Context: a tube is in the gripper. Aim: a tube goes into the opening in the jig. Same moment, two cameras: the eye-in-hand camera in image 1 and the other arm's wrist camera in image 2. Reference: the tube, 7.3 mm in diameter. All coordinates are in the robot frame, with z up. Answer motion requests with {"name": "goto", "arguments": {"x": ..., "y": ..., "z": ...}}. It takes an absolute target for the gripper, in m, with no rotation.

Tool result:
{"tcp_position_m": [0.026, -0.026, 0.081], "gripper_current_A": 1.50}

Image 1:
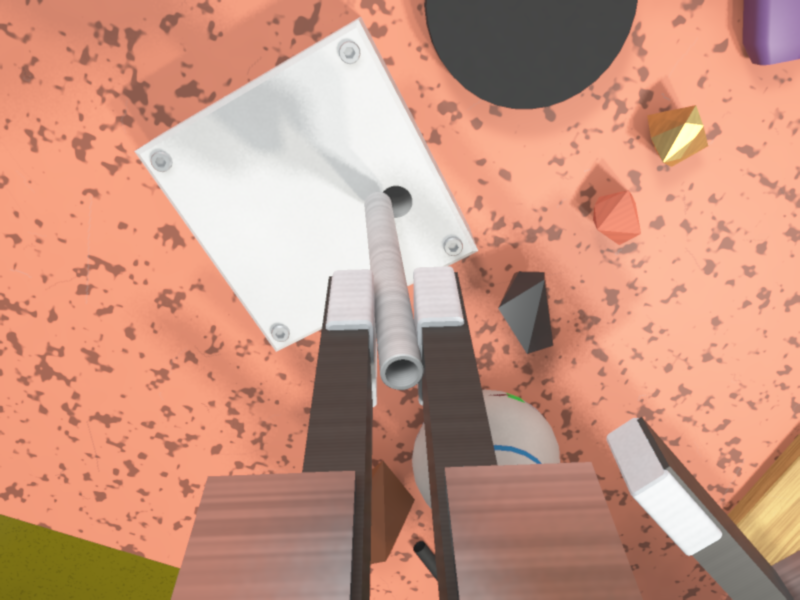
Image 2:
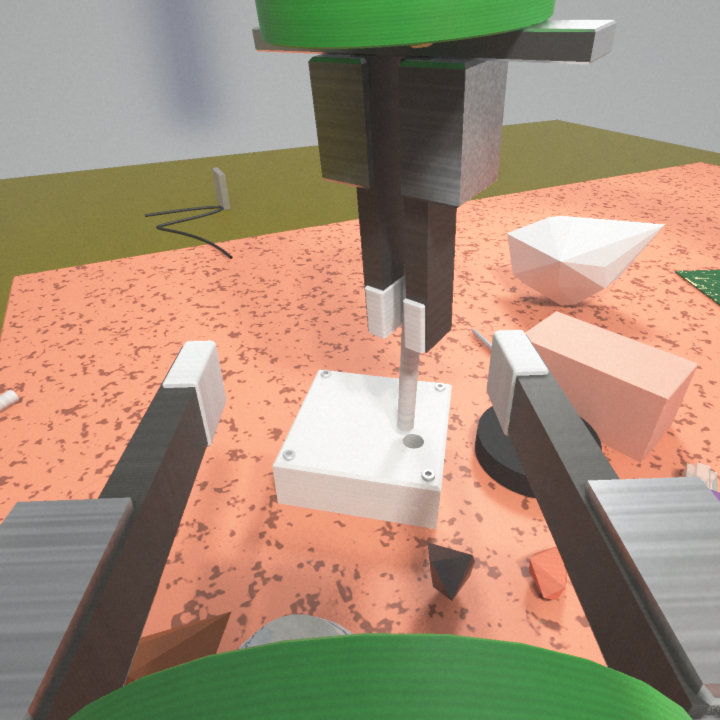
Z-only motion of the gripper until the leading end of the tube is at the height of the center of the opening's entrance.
{"name": "goto", "arguments": {"x": 0.026, "y": -0.026, "z": 0.075}}
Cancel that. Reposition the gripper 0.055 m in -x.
{"name": "goto", "arguments": {"x": -0.029, "y": -0.026, "z": 0.081}}
